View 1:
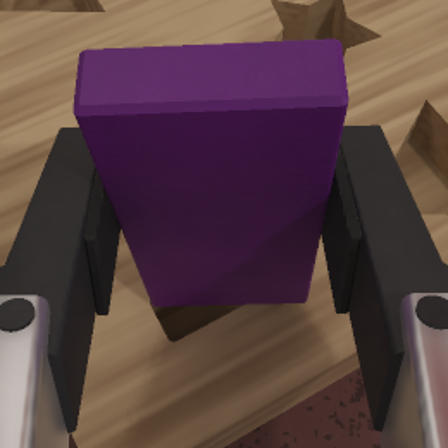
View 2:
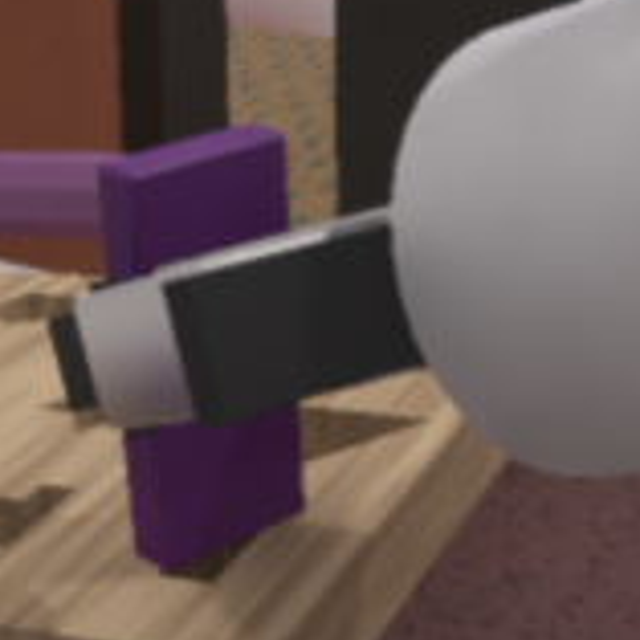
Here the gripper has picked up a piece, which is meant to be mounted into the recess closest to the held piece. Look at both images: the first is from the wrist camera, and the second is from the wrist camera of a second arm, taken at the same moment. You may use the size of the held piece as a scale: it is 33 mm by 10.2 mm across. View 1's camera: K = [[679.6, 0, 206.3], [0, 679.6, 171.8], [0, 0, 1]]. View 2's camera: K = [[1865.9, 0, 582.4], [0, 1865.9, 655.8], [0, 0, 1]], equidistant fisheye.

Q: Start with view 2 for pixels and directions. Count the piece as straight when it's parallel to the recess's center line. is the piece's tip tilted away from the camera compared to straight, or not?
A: yes

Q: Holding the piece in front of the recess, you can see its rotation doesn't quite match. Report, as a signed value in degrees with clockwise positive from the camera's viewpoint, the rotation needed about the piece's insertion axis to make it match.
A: -29 degrees

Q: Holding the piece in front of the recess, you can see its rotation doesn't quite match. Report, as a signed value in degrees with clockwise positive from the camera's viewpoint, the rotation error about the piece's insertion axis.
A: +29 degrees

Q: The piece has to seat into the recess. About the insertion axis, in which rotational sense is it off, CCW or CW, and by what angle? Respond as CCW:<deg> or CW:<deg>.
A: CW:29

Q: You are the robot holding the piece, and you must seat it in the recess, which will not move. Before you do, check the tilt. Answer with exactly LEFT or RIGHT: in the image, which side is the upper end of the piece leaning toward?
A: LEFT

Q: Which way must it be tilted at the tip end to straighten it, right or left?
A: left
